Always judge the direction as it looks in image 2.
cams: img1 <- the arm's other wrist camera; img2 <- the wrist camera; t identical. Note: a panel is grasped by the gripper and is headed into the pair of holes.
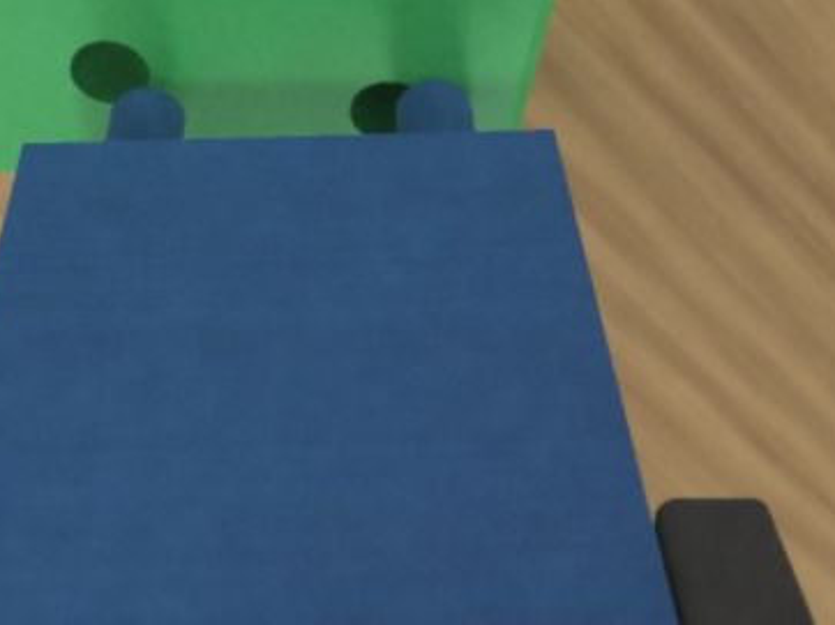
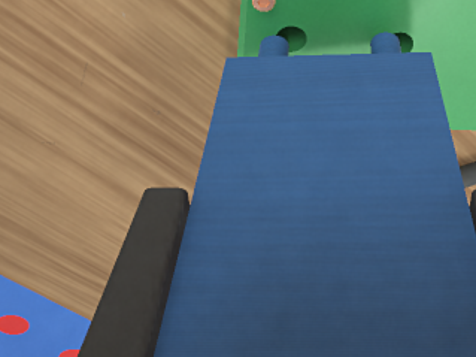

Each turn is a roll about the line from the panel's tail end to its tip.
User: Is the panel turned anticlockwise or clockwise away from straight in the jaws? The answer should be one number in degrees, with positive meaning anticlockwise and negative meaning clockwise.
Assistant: 2
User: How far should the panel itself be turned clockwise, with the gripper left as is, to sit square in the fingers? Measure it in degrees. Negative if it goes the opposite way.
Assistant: 2
